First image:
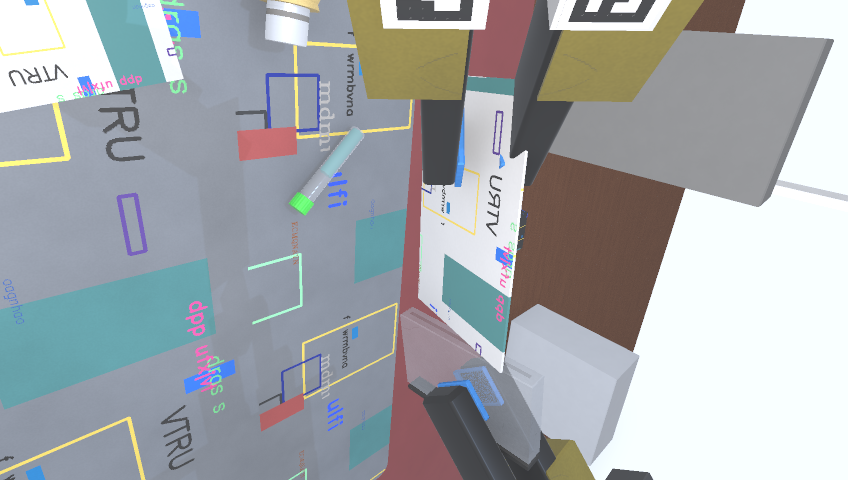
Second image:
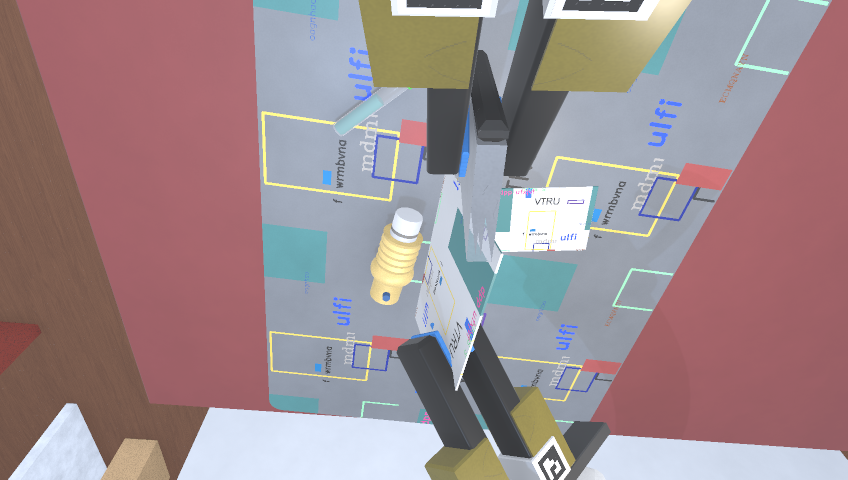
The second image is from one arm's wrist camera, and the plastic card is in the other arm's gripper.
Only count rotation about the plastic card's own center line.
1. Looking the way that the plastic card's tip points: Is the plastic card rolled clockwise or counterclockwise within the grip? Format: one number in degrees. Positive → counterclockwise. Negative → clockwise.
30
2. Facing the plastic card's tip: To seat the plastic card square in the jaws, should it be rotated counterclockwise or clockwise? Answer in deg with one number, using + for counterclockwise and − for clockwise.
30
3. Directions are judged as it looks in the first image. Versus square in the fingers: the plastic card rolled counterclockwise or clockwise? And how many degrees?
30° counterclockwise
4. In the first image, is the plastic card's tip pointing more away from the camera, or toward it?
Away
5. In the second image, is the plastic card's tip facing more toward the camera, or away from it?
Toward
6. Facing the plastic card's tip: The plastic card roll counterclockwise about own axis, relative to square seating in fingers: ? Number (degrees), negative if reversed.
-30
